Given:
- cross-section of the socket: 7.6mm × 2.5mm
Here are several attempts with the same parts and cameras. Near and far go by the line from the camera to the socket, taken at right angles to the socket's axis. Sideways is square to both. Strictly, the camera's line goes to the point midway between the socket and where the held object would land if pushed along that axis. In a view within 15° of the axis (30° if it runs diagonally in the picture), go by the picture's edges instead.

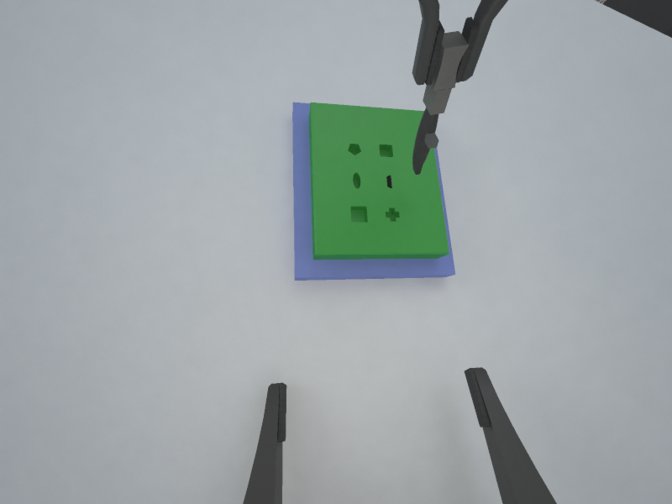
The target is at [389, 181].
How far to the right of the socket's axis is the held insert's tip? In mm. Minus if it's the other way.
7
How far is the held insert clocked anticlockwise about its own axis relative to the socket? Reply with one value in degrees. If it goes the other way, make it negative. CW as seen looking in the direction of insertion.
6
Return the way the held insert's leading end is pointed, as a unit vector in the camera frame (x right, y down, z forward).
[0.05, 0.49, 0.87]

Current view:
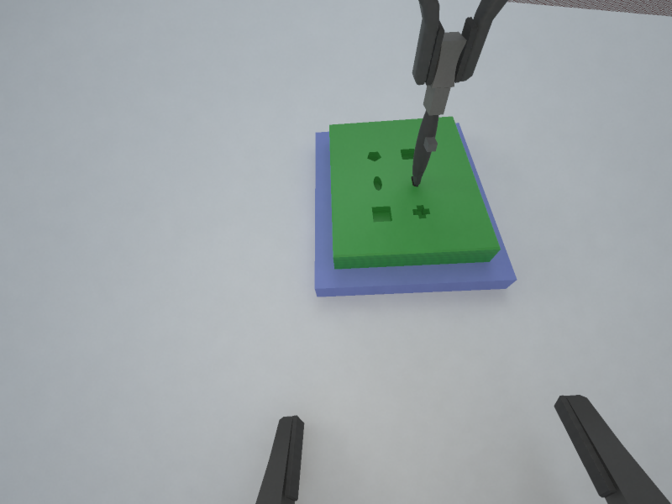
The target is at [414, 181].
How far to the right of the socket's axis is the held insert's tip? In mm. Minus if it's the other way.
1
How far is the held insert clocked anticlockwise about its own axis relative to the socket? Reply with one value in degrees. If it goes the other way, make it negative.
2
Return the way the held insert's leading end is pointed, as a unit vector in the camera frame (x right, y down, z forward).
[0.03, 0.63, 0.77]

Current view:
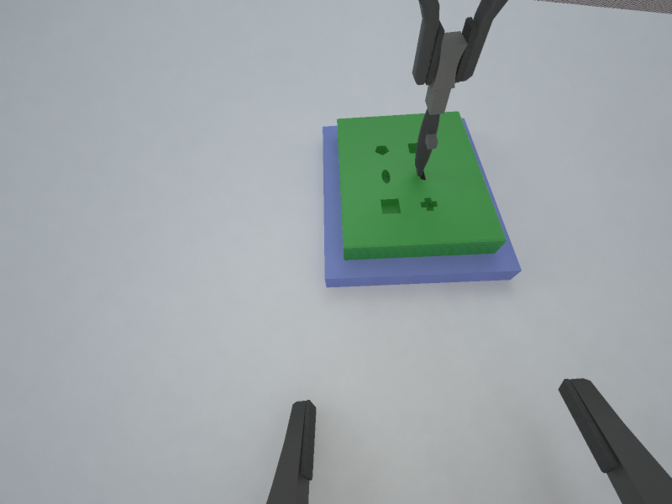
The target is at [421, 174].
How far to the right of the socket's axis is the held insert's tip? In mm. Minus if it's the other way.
-2
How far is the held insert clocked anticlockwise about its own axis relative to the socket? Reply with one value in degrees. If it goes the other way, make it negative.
1
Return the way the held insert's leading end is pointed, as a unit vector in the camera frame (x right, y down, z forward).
[0.08, 0.51, 0.86]

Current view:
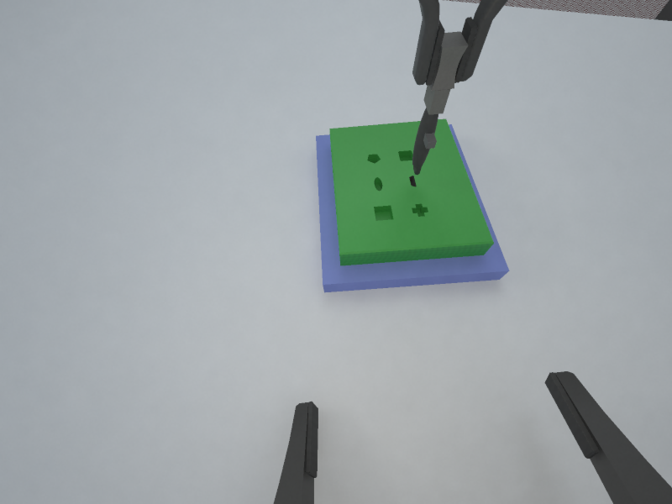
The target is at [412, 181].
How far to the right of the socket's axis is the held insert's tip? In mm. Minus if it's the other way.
0
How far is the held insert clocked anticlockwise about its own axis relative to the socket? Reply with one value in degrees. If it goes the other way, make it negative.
0
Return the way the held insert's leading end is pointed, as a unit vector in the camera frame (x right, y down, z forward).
[0.05, 0.49, 0.87]

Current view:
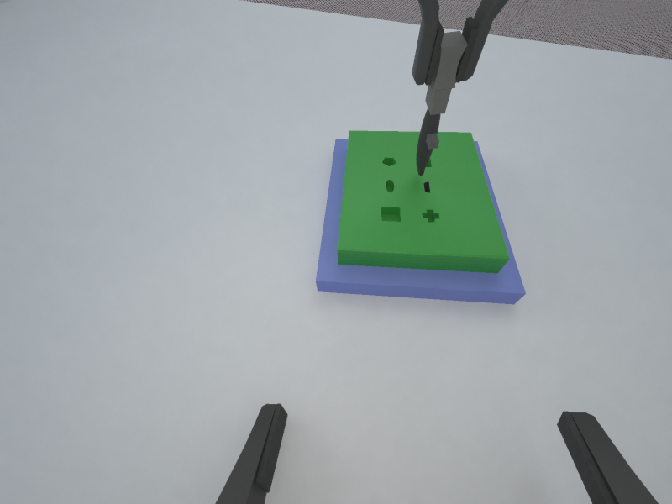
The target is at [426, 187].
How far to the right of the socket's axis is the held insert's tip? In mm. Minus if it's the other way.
-5
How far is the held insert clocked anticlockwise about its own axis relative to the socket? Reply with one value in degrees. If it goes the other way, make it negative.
8
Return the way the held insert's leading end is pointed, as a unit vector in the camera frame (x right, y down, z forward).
[0.09, 0.50, 0.86]

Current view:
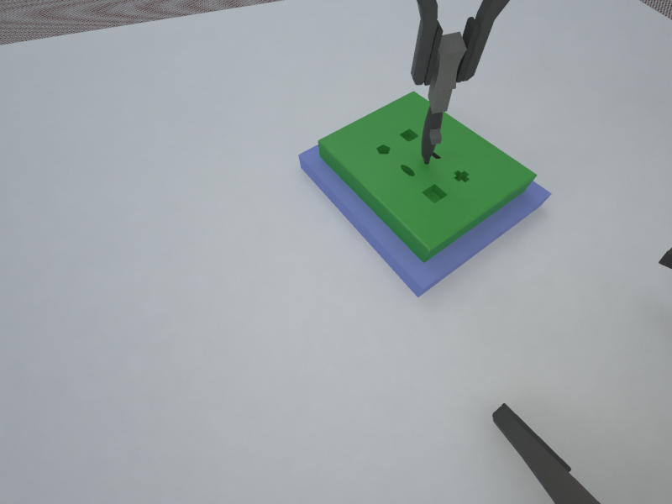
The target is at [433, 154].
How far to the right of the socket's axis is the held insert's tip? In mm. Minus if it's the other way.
-3
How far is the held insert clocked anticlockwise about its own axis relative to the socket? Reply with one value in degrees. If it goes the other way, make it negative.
-31
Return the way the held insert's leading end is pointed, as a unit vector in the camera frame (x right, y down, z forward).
[0.16, 0.36, 0.92]

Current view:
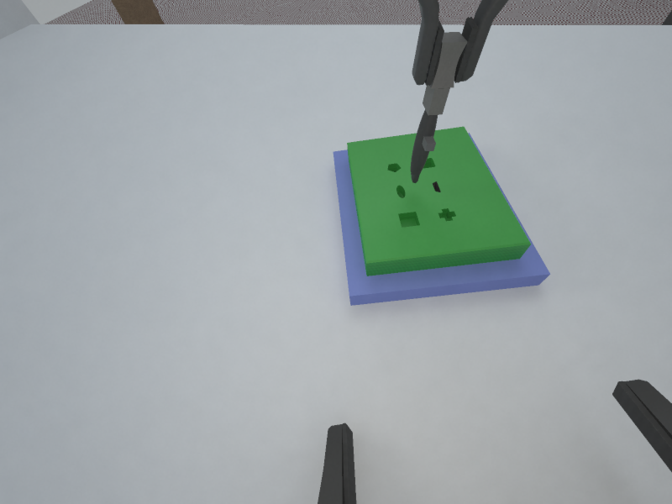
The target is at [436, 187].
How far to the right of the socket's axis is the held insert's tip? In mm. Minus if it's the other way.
-11
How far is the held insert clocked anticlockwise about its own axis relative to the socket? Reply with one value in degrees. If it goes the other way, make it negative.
-1
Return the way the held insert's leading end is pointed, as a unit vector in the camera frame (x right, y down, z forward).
[0.02, 0.60, 0.80]

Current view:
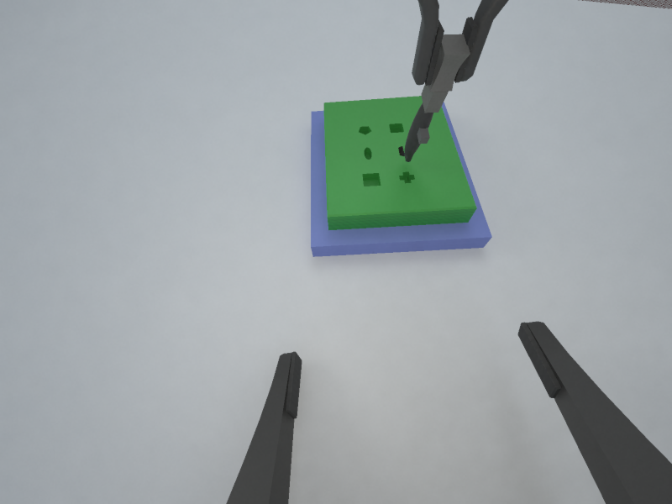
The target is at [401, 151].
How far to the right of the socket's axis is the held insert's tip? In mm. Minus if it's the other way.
3
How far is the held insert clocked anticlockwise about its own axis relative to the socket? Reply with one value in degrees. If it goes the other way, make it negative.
1
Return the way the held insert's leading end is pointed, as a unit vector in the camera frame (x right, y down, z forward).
[-0.02, 0.32, 0.95]
